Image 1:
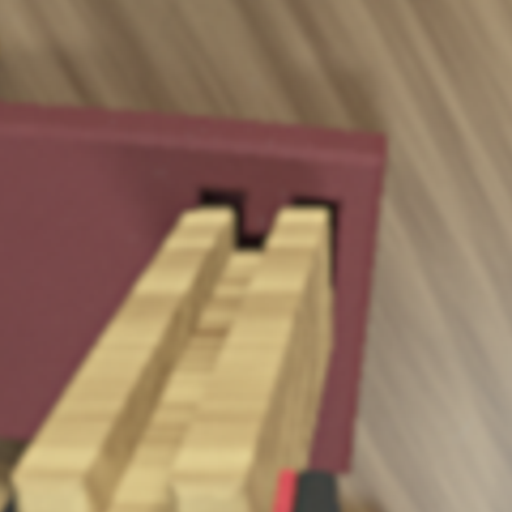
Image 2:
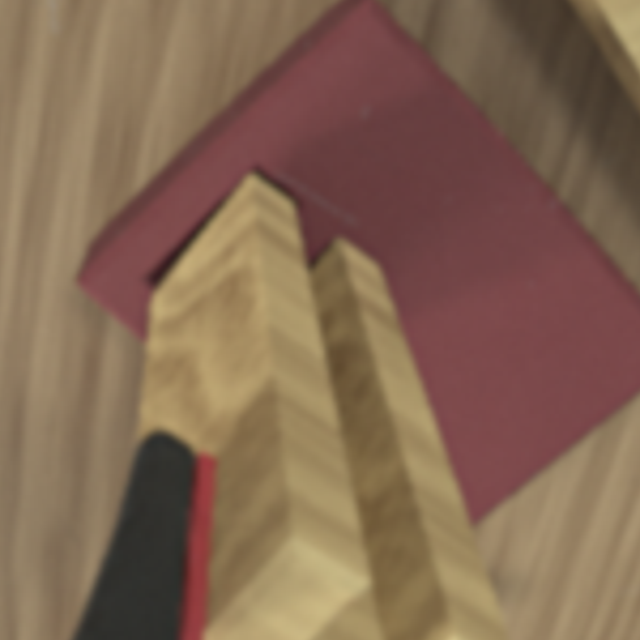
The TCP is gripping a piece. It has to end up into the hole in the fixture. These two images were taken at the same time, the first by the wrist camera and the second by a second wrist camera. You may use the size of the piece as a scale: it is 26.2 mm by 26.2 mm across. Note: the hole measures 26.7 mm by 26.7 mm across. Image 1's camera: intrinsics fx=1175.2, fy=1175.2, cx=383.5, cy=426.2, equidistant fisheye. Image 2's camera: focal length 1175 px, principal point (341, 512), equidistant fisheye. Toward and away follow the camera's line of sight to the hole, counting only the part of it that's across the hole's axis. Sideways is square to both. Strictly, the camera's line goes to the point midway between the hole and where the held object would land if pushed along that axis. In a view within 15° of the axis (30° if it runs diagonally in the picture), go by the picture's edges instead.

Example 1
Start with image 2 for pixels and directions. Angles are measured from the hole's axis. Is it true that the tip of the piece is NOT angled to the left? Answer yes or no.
no

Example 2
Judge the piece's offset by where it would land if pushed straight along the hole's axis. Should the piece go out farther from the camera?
Yes

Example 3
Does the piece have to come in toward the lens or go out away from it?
out

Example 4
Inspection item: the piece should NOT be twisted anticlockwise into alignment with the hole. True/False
True
